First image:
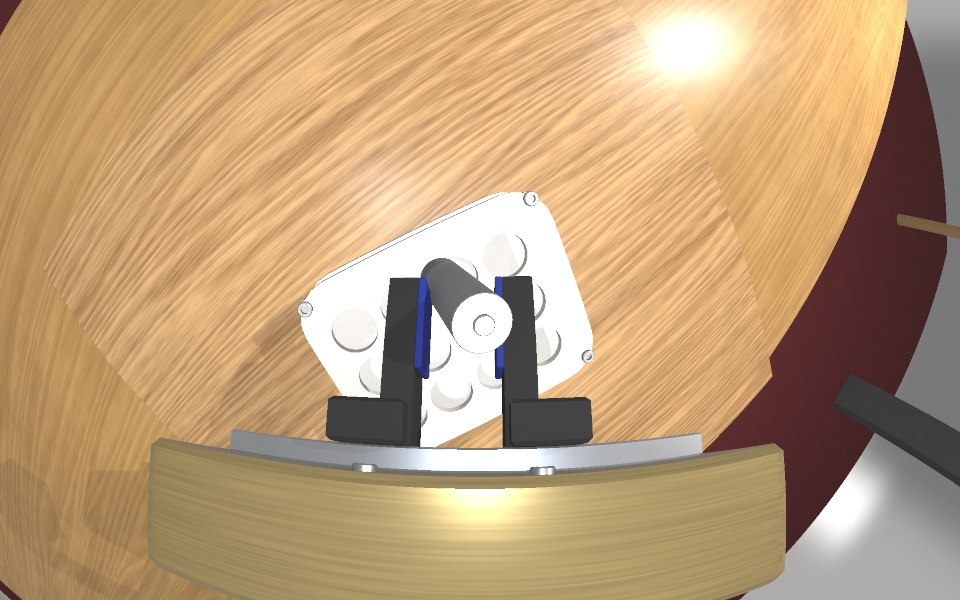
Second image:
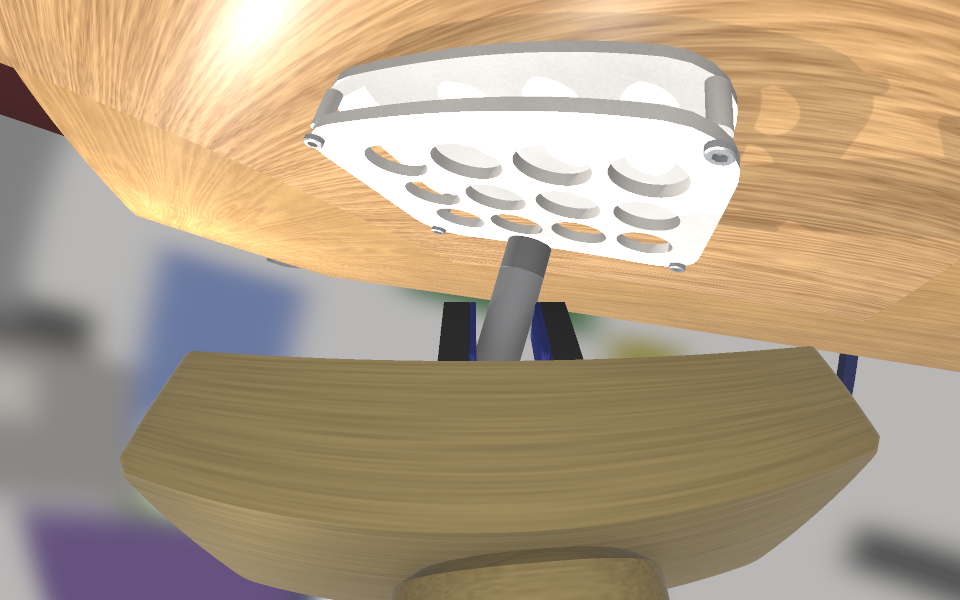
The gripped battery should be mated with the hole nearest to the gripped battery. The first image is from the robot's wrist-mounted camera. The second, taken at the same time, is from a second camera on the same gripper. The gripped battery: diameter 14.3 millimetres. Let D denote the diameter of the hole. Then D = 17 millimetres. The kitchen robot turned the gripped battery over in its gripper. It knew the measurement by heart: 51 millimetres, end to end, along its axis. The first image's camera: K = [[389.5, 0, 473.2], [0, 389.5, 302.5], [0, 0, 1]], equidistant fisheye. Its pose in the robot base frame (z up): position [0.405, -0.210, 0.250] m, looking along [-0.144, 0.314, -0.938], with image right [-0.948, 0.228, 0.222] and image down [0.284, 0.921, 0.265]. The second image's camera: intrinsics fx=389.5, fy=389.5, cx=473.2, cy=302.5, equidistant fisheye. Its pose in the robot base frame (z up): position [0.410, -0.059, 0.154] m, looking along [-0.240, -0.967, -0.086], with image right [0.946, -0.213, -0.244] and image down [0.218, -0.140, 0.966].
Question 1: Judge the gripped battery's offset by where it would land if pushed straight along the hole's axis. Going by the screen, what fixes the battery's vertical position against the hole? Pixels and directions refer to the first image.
Bring it lower
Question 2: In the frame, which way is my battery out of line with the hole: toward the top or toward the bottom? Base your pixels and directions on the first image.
top
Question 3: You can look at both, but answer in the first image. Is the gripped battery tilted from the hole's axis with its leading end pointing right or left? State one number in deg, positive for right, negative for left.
-2.5
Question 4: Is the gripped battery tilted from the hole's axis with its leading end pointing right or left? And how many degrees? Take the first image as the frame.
Left, 2.5 degrees
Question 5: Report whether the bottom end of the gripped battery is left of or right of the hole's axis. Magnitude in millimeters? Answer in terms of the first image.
Left, 6 mm
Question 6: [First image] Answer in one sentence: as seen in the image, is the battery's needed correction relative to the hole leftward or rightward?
Its needed correction is rightward.
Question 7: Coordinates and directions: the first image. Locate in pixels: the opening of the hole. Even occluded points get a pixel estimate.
[455, 280]
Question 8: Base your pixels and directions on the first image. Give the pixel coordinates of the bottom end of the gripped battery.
[440, 278]
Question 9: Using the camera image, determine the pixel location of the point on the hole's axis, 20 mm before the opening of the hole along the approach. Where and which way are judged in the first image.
[467, 294]
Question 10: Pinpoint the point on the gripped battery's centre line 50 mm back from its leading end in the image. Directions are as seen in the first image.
[483, 324]
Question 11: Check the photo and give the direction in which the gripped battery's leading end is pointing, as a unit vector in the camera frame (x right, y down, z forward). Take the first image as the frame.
[-0.27, -0.26, 0.93]
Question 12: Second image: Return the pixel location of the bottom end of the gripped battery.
[530, 243]
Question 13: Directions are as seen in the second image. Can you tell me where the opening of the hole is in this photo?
[516, 224]
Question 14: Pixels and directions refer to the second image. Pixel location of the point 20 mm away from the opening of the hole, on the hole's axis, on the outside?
[501, 284]
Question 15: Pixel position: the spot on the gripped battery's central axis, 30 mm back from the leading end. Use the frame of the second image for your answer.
[504, 333]
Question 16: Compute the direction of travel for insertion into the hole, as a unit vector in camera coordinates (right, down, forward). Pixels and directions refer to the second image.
[0.24, -0.97, 0.09]
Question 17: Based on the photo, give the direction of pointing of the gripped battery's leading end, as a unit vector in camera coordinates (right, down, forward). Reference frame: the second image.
[0.29, -0.95, 0.09]
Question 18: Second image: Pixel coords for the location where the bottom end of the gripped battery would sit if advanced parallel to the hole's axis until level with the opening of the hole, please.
[533, 230]
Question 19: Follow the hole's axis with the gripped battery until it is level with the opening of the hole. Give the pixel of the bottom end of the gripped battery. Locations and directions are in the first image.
[439, 275]
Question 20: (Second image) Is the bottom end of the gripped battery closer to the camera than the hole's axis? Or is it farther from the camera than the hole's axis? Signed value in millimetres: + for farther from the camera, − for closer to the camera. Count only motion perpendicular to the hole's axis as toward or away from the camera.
2
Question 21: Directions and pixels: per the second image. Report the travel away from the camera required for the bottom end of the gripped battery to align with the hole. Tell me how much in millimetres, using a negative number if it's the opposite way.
-2
